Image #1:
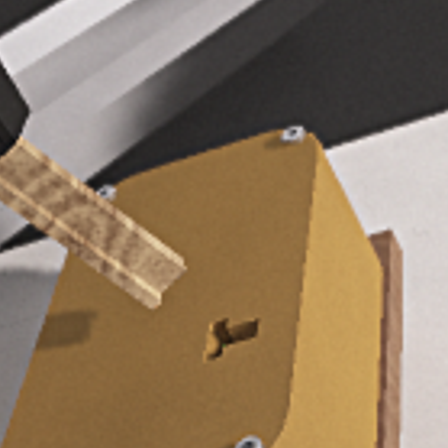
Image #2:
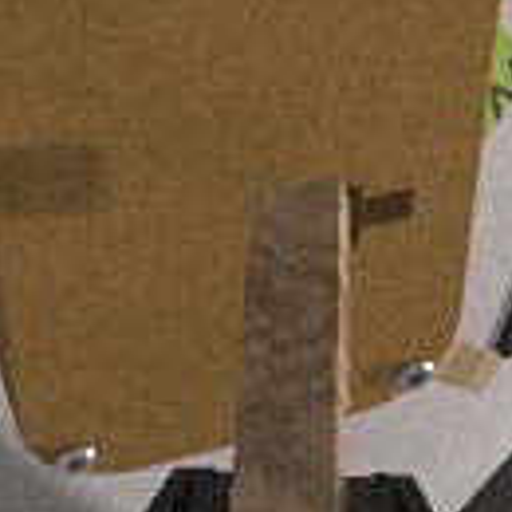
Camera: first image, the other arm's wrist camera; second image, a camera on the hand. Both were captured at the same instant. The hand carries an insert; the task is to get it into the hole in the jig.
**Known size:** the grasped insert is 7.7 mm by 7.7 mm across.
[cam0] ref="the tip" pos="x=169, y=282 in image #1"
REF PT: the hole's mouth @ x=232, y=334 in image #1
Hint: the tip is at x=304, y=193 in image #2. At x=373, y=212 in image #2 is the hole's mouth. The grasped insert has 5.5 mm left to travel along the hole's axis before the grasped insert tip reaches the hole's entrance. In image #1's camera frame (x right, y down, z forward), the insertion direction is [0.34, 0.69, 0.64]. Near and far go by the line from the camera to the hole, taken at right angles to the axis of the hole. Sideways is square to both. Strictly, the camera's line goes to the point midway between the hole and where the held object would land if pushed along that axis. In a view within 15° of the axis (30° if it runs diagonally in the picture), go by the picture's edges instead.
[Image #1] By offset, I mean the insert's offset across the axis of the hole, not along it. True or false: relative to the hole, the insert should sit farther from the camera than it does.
False

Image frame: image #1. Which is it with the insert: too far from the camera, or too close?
Too far from the camera, 13 mm.

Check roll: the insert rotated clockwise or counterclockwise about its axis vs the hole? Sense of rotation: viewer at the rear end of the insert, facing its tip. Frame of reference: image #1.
Counterclockwise

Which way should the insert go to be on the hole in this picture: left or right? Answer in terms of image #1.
right

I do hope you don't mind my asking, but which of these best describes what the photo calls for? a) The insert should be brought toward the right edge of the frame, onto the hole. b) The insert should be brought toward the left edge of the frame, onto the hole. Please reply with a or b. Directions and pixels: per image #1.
a

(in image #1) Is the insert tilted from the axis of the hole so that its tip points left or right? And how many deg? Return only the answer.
Right, 18.6°

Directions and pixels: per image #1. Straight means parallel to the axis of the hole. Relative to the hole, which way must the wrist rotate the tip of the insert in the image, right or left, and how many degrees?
Left, 18.6 degrees
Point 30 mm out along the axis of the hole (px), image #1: x=134, y=182
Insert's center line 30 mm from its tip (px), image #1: x=9, y=163
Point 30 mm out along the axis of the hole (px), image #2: x=497, y=430
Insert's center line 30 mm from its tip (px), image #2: x=295, y=444
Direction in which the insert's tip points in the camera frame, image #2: [0.04, -0.71, 0.71]
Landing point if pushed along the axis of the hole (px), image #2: x=285, y=156
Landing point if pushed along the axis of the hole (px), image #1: x=185, y=306

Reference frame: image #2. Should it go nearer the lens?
No
